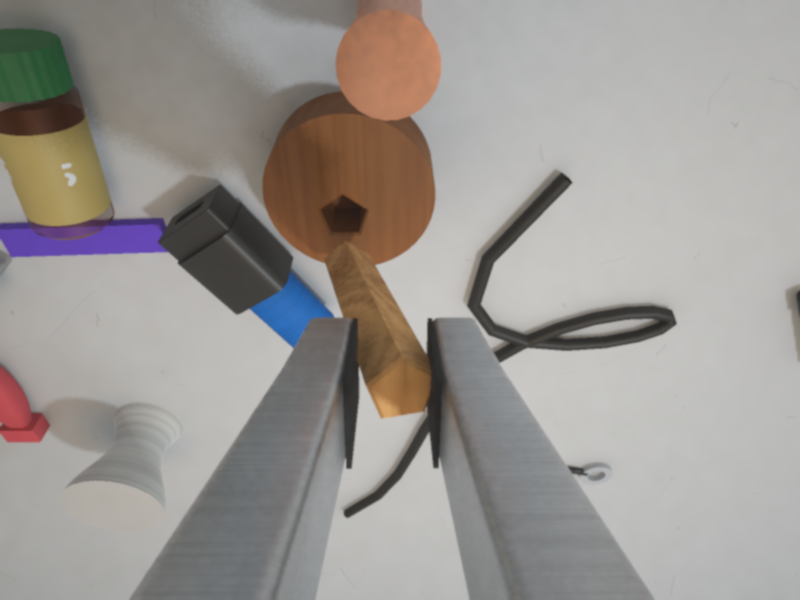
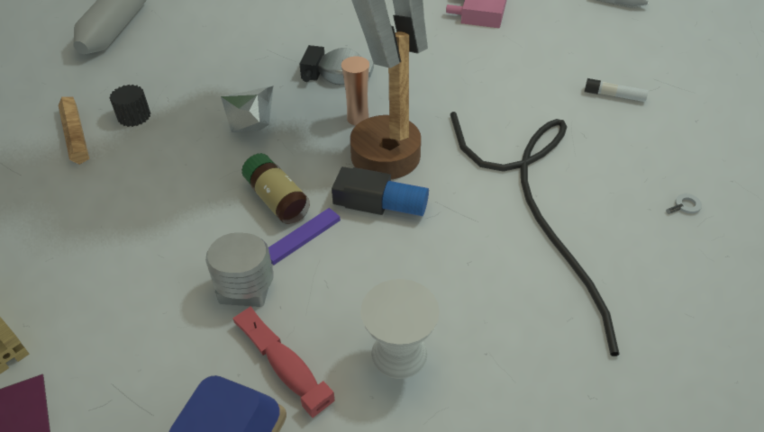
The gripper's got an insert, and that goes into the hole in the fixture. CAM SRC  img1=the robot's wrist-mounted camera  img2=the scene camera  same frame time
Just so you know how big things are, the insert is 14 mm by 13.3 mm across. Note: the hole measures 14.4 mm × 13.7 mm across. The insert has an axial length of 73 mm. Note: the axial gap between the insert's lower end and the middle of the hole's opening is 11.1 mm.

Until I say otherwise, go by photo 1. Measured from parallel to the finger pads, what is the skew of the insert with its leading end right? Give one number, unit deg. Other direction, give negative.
-13
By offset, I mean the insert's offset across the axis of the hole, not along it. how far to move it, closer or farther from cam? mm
closer, 9 mm
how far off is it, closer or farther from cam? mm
farther, 9 mm
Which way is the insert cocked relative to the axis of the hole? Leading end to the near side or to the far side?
far side
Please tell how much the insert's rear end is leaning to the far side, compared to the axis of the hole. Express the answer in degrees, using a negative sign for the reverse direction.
-18
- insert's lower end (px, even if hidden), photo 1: (346, 262)
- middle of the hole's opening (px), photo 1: (343, 217)
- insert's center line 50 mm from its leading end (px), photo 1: (378, 335)
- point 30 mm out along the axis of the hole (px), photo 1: (336, 275)
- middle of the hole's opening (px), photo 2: (389, 143)
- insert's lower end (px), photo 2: (399, 137)
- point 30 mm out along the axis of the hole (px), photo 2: (389, 110)
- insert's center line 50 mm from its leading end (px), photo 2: (398, 68)
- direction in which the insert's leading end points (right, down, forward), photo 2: [0.02, 0.89, 0.45]
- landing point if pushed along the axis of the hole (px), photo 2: (399, 149)
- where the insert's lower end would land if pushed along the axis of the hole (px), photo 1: (348, 242)
